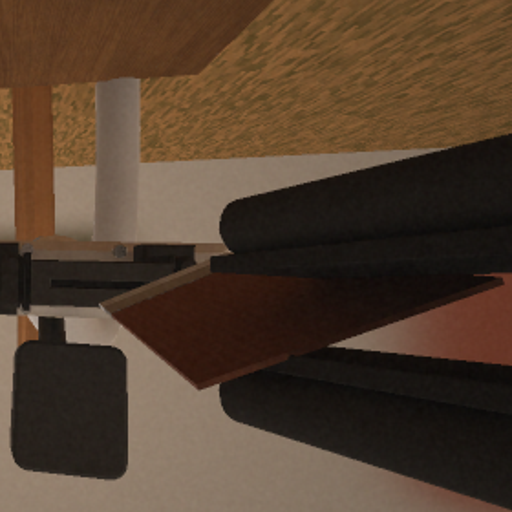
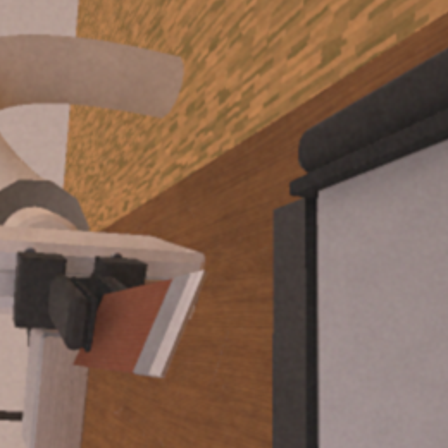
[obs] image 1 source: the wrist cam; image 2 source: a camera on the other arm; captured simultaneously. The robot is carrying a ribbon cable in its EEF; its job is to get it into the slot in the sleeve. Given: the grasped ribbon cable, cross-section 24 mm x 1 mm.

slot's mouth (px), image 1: (100, 284)
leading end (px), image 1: (162, 281)
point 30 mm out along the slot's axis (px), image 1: (132, 289)
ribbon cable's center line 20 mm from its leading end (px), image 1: (210, 296)
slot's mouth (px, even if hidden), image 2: (310, 351)
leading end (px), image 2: (184, 322)
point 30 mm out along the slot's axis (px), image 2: (176, 348)
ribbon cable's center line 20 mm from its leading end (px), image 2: (131, 326)
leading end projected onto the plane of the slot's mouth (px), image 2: (321, 311)
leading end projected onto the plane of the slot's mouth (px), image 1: (121, 278)

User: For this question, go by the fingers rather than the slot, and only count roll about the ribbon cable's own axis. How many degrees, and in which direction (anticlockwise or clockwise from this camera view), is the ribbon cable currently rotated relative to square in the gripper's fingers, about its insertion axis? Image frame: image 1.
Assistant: 25°, anticlockwise

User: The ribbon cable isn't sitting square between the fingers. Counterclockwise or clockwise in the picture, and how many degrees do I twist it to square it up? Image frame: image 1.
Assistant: Clockwise, 25°

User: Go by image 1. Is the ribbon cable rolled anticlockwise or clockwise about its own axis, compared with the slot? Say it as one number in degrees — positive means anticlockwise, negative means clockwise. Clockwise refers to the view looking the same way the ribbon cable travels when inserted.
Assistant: +25

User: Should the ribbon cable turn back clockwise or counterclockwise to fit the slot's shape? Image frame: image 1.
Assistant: clockwise

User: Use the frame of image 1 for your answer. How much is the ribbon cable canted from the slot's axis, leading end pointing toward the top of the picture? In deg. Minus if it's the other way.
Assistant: +5

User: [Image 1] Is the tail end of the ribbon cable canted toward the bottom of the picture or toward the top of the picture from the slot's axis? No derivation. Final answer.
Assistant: down

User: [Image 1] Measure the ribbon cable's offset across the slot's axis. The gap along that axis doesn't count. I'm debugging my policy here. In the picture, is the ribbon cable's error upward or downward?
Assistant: Upward
